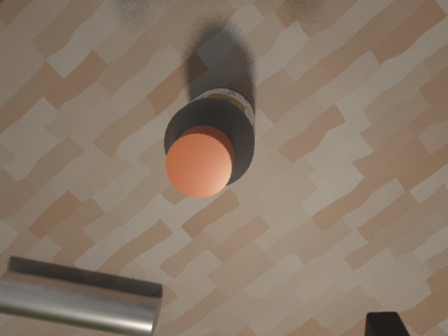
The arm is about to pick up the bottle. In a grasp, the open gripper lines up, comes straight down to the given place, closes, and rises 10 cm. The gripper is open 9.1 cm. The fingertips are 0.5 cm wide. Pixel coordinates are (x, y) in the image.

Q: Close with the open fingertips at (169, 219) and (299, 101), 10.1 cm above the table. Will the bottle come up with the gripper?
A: No.
